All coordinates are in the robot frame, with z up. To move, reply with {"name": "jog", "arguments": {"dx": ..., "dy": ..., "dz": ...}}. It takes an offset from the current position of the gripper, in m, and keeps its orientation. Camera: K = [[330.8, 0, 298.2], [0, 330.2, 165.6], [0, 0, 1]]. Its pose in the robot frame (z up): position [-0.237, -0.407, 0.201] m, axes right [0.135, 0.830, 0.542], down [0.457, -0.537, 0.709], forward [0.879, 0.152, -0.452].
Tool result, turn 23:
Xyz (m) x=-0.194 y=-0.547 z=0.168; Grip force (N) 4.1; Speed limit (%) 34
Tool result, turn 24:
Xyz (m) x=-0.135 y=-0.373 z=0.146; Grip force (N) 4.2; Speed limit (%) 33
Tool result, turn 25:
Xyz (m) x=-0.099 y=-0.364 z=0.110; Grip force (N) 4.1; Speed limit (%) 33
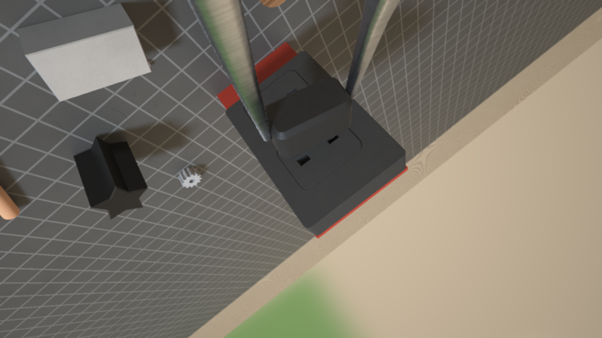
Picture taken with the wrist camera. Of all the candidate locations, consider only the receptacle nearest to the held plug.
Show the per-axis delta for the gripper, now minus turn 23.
x=0.095 y=0.183 z=-0.058
